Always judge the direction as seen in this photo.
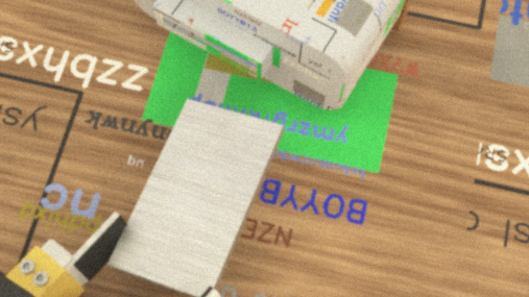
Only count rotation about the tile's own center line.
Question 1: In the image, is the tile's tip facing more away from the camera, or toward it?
away
